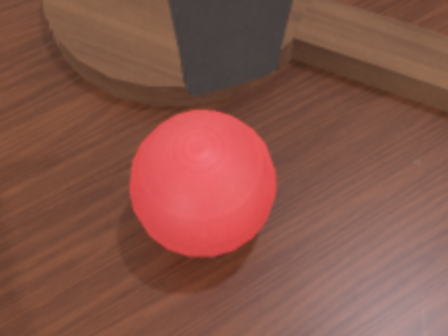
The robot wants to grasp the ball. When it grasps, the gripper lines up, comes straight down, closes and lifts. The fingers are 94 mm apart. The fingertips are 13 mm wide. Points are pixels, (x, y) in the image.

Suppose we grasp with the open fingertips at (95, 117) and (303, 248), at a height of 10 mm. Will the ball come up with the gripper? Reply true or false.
true
